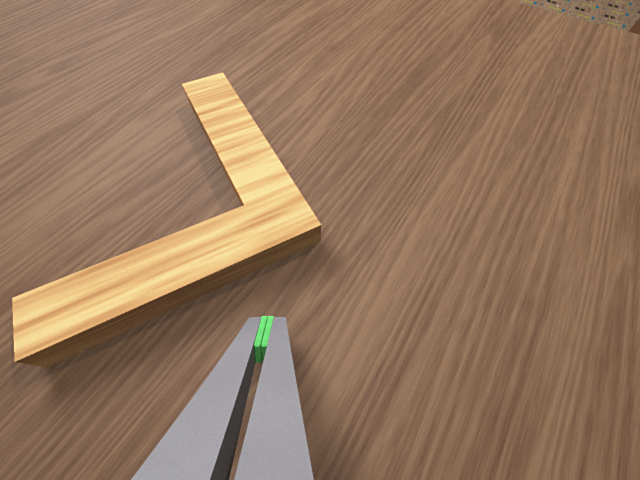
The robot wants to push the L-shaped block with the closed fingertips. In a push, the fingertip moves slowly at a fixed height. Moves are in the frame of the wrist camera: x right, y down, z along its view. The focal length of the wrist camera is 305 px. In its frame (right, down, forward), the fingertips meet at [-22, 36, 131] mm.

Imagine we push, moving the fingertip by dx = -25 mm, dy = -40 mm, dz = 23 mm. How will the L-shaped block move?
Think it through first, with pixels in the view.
The push goes from [268, 323] to [227, 231].
In the view, it goes mostly up.
The center of mass is at [211, 198].
The push's line passes through the center of mass.
Pushing up, through the center of mass, slides it with almost no turn.
Answer: It slides along with almost no turn.
